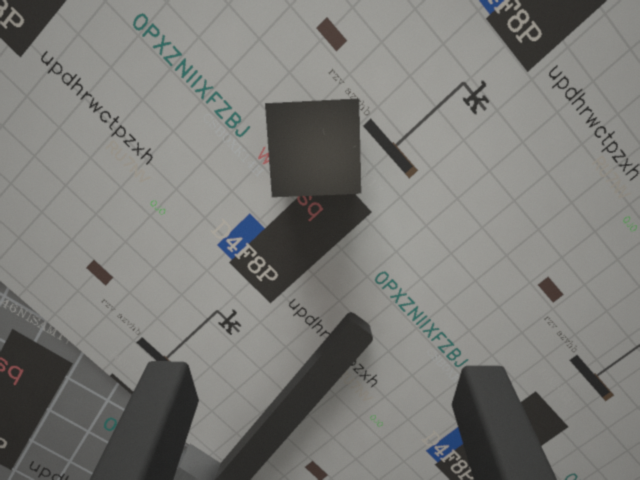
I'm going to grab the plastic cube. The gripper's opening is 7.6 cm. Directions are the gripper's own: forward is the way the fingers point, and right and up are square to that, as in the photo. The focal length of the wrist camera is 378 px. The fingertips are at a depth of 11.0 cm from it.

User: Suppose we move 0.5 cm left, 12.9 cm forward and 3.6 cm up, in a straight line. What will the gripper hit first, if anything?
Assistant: Nothing

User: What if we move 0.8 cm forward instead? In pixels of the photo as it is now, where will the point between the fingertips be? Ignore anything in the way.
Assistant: [325, 362]

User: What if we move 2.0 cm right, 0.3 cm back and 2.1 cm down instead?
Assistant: [389, 436]
